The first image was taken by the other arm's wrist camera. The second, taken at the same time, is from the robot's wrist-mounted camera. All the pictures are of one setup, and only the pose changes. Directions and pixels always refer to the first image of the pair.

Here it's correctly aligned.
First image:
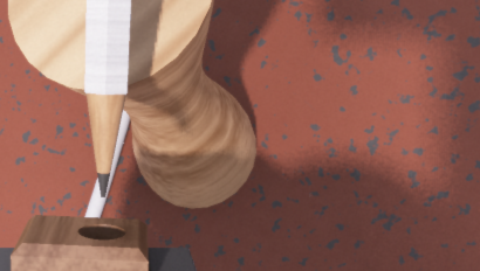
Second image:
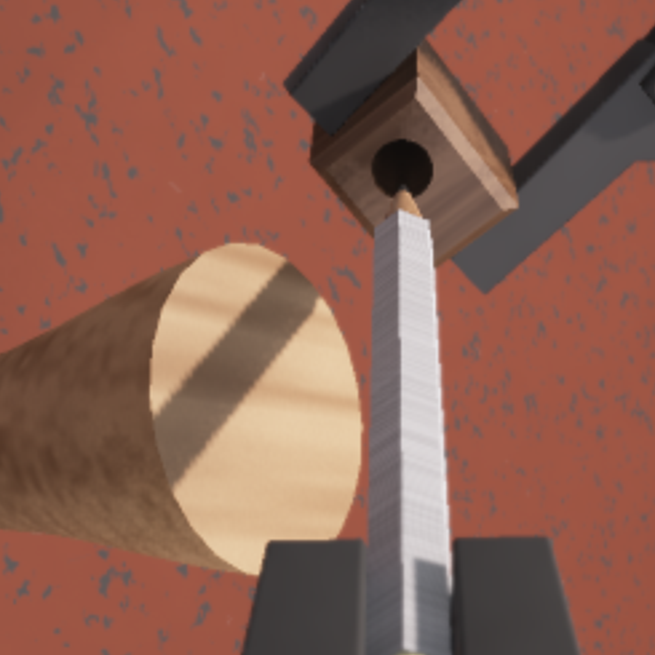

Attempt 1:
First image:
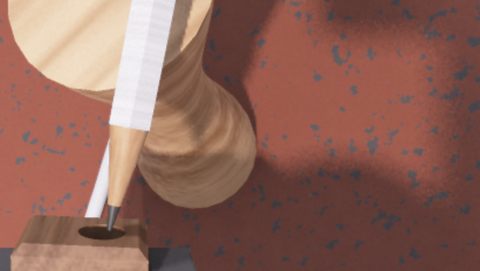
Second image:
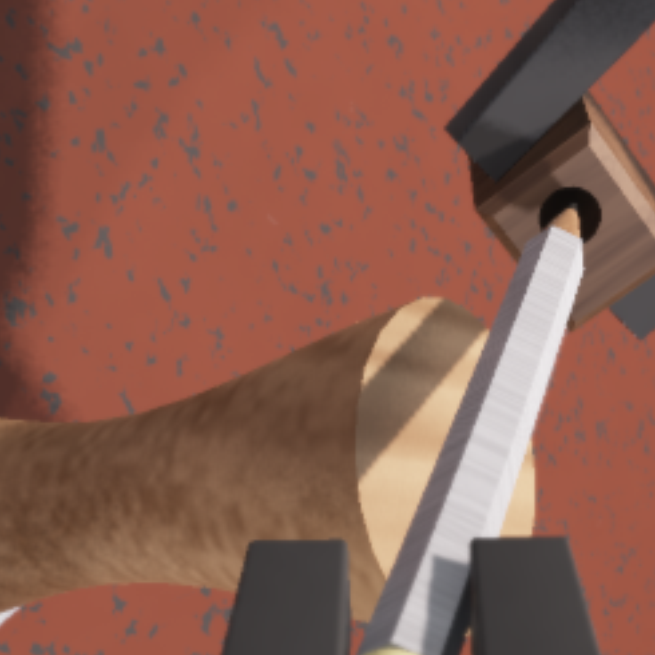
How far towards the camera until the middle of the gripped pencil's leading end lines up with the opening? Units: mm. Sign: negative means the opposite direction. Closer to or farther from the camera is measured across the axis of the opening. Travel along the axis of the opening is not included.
-2
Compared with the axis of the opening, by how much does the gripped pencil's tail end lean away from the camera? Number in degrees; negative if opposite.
9
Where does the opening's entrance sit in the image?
(101, 231)
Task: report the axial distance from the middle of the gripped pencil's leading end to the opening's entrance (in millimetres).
1 mm

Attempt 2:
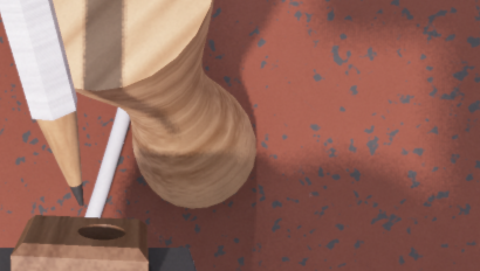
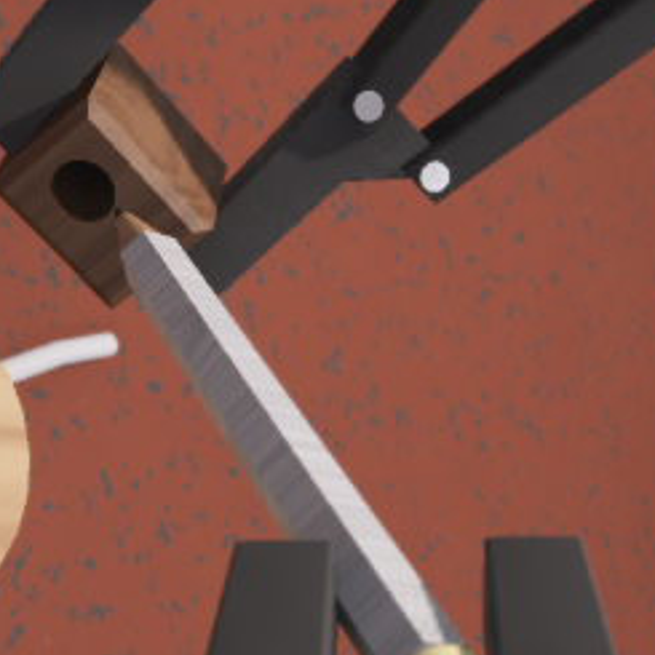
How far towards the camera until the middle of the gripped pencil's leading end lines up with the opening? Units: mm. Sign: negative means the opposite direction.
-4
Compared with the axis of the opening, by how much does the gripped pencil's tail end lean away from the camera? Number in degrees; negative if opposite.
-16
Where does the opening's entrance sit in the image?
(101, 231)
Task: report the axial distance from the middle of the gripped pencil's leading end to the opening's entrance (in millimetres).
7 mm

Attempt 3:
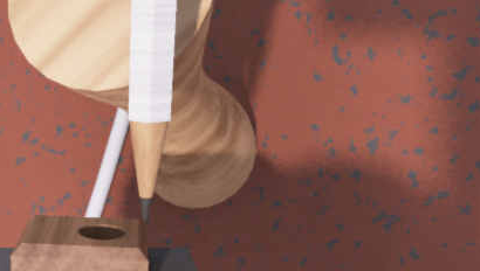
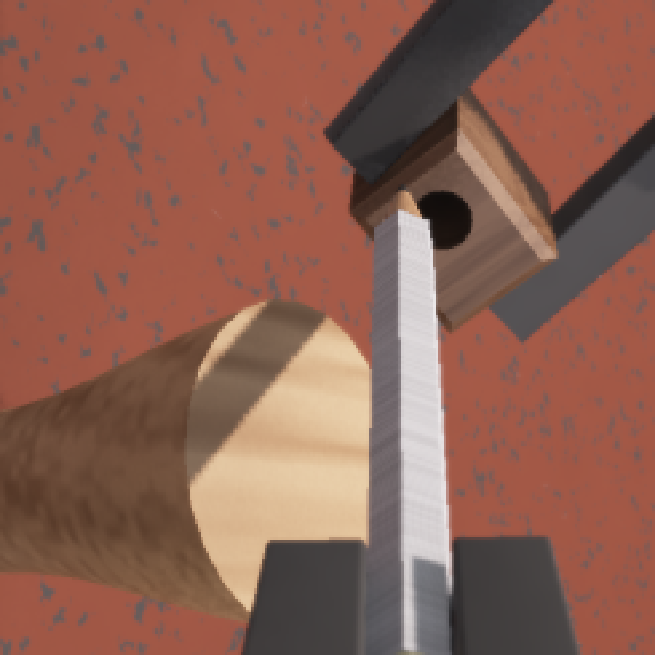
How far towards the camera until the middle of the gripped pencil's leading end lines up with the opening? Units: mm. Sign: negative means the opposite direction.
1
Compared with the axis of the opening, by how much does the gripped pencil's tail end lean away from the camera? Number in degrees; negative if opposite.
-1
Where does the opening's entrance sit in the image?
(101, 231)
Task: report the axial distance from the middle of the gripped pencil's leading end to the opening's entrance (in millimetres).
3 mm
